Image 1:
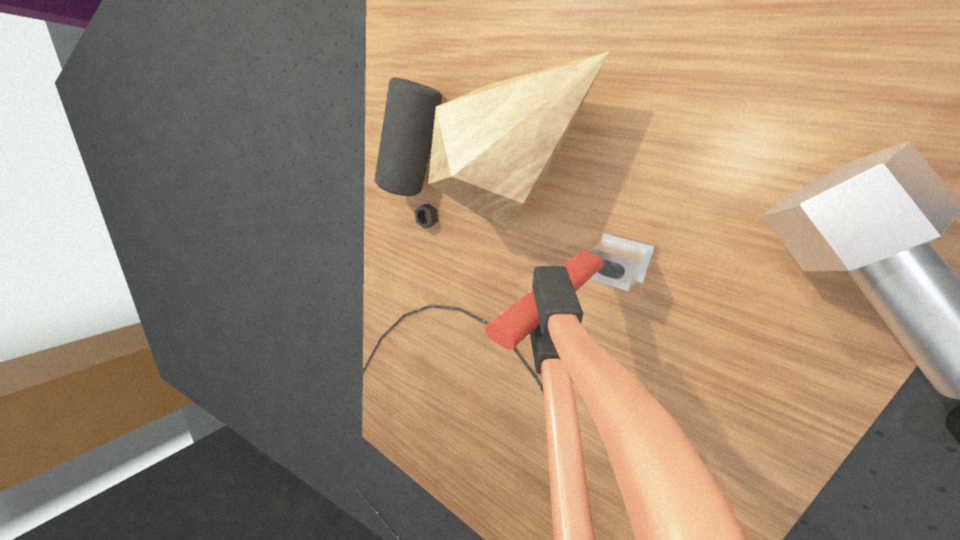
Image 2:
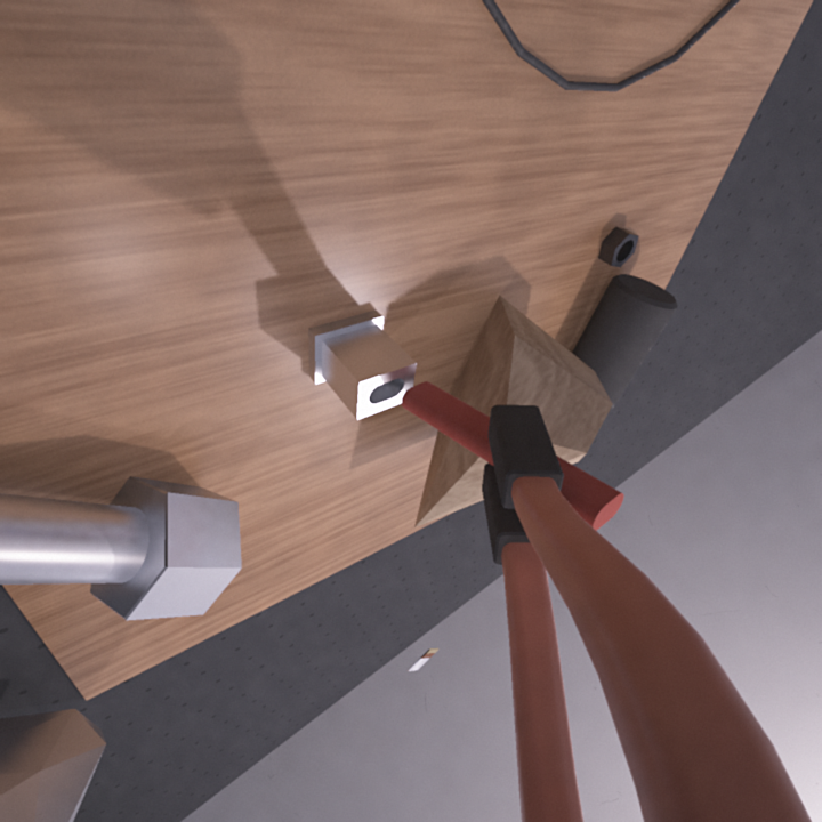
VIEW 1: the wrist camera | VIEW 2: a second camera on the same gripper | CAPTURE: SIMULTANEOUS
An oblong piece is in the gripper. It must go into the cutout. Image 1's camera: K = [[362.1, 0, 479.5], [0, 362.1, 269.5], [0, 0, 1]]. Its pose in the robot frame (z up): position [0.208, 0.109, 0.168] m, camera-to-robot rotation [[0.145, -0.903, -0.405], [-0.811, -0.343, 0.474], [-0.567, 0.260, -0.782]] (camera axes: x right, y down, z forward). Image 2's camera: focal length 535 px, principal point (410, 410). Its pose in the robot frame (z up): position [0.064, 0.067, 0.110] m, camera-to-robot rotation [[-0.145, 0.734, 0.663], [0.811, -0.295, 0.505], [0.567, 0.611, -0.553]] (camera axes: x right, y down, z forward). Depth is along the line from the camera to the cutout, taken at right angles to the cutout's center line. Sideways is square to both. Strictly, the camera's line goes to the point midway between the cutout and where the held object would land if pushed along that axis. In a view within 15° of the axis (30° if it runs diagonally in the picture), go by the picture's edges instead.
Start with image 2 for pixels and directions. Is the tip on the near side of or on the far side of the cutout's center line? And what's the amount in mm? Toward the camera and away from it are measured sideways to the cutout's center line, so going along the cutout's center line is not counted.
Far side, 6.3 mm

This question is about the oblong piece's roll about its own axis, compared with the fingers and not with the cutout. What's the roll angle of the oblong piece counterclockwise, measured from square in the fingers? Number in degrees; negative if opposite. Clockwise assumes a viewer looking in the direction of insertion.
0

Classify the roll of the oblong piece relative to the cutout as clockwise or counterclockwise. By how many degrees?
Clockwise, 2°

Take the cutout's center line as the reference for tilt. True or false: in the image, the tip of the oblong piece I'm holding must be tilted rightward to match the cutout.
True

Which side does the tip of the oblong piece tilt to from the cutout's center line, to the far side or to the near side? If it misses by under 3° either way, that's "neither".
Far side

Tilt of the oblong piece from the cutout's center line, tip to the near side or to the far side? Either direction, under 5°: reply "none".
Far side
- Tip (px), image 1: (589, 260)
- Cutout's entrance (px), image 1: (610, 269)
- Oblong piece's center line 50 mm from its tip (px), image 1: (517, 321)
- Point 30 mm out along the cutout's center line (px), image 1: (584, 292)
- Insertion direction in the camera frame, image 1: [0.57, -0.26, 0.78]
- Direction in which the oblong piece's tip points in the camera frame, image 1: [0.66, -0.40, 0.64]
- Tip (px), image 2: (416, 395)
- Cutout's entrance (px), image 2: (386, 391)
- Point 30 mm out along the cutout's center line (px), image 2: (455, 466)
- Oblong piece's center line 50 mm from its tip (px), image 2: (570, 488)
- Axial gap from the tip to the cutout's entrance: 3.1 mm
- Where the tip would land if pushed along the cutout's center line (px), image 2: (410, 388)
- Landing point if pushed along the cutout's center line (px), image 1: (592, 258)
